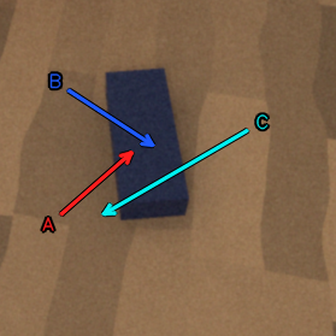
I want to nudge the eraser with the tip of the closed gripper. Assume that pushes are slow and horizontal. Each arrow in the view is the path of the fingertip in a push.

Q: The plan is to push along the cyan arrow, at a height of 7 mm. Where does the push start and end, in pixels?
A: From (246, 130) to (104, 213)

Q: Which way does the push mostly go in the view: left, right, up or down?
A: left

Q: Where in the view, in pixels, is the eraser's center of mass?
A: (143, 140)

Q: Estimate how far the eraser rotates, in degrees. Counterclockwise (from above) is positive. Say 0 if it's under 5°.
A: -45
